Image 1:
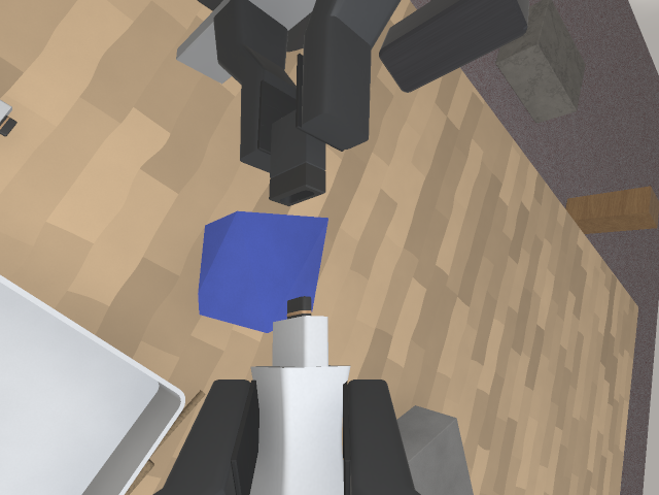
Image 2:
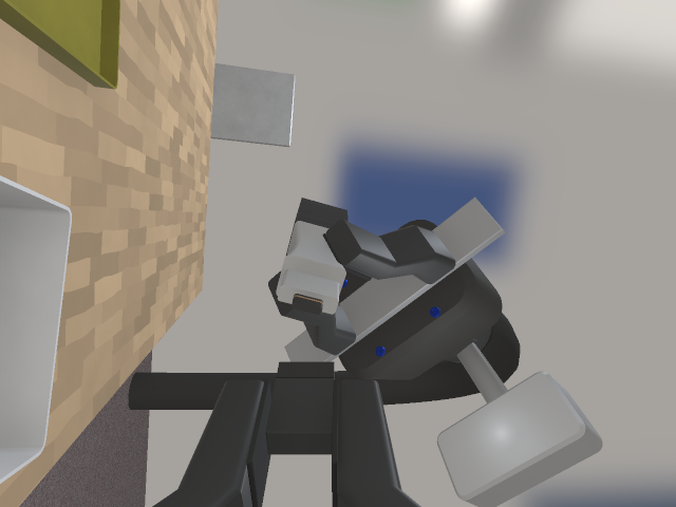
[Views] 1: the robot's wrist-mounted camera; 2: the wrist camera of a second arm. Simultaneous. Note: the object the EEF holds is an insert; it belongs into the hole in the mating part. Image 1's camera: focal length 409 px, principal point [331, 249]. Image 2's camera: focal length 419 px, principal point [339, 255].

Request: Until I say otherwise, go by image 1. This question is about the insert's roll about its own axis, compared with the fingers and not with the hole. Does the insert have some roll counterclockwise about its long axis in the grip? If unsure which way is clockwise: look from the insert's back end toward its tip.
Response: No
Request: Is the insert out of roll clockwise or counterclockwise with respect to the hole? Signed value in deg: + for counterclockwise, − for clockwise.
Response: +16
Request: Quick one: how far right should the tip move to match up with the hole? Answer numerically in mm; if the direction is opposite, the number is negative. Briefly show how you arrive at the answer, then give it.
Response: Tip at [298, 298], hole at [296, 197]
Gap along the axis ≈ 26.9 mm
Pushed straight in, it lands at [300, 201]
Its miss has a component of 3.9 px right
Scale that way ≈ 3.66 px/mm
Offset = 3.9 / 3.66 = 1.1 mm
Final answer: -1.1
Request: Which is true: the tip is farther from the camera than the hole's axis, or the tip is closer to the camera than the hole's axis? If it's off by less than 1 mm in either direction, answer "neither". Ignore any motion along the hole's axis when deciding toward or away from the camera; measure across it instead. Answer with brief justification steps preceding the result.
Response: Image 1: tip at [298, 298], hole at [296, 197]
Image 2: tip at [306, 308], hole at [307, 371]
Let g be the gap along the axis, d the offset away from image 1's camera, and s the offset to the right in image 1
s ≈ 1.1 mm
In image 1 it looks 26.3 mm out along the axis: 0.93 g + 0.37 d = 26.3
In image 2 it looks -2.2 mm across the axis (right is positive): -0.82 d + 0.58 s = -2.2
Solving: g = 26.9 mm, d = 3.5 mm
Final answer: Farther
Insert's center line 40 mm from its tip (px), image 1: [298, 467]
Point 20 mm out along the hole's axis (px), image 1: [295, 270]
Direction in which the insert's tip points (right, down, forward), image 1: [-0.02, -0.97, 0.25]
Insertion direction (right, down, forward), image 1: [0.00, -0.97, 0.25]
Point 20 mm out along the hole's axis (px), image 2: [311, 328]
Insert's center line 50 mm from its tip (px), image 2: [316, 245]
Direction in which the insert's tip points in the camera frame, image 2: [-0.01, 0.44, -0.90]
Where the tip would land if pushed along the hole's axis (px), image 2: [299, 362]
